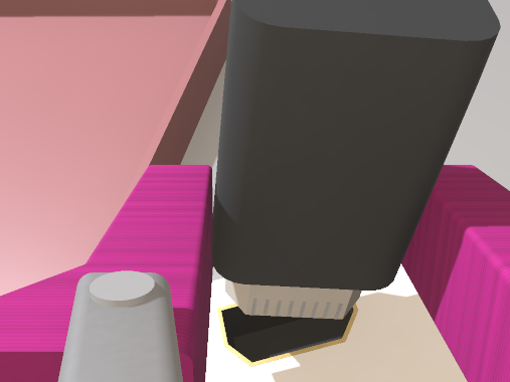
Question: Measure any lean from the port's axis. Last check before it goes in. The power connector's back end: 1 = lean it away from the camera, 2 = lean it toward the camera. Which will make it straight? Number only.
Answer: 2
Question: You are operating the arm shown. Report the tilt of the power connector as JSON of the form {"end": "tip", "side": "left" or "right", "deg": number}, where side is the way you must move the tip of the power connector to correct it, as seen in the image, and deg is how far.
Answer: {"end": "tip", "side": "right", "deg": 17}
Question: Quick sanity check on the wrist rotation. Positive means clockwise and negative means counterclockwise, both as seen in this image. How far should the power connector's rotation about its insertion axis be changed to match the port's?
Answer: -10°
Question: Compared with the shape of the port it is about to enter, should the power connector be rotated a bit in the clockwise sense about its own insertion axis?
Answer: No
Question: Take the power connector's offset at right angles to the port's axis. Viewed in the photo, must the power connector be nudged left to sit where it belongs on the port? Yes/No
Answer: Yes
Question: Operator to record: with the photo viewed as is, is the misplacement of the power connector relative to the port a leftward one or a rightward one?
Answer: Rightward
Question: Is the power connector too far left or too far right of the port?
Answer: right
